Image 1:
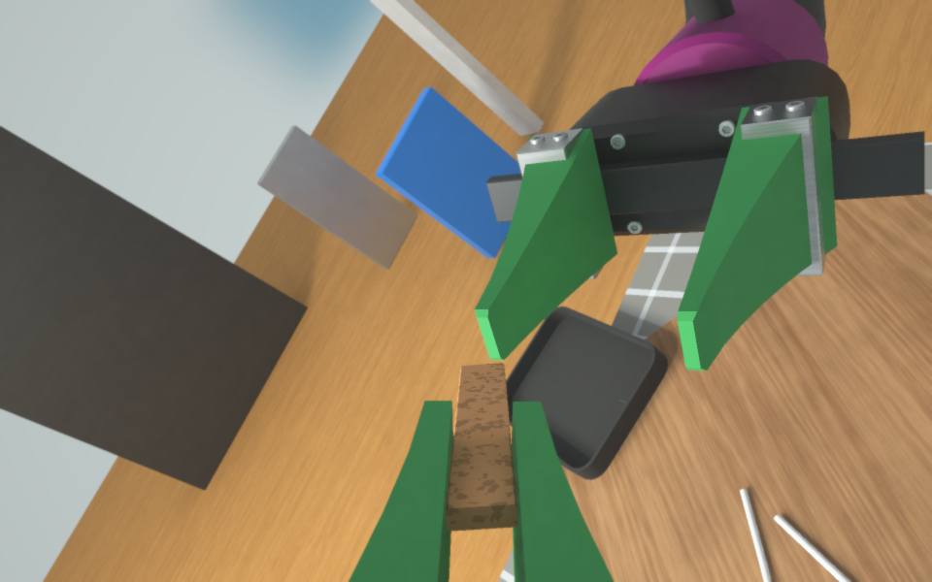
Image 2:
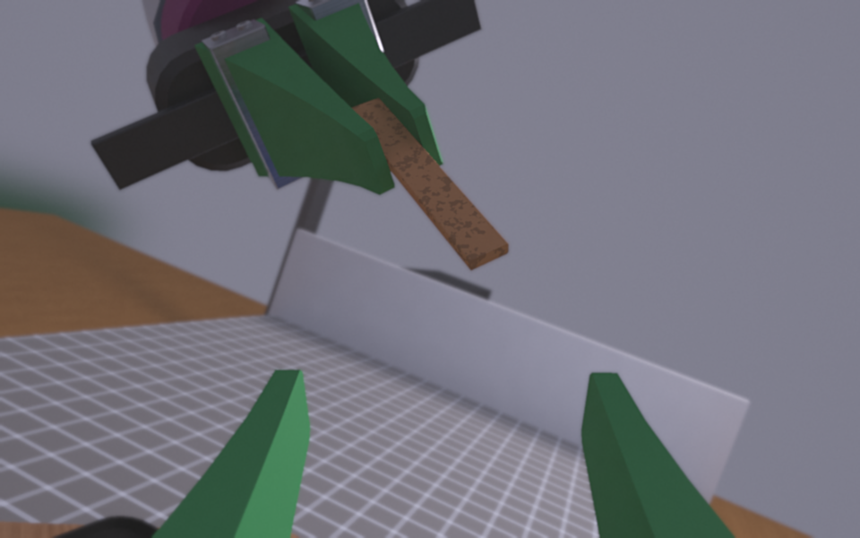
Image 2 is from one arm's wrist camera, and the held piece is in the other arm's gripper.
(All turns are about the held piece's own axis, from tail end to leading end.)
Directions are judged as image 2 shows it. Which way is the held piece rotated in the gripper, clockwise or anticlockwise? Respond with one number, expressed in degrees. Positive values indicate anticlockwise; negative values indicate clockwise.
-5
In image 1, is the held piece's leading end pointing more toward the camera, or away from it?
Away
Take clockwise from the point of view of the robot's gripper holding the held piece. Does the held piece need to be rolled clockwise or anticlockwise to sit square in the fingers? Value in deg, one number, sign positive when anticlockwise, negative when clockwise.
-5
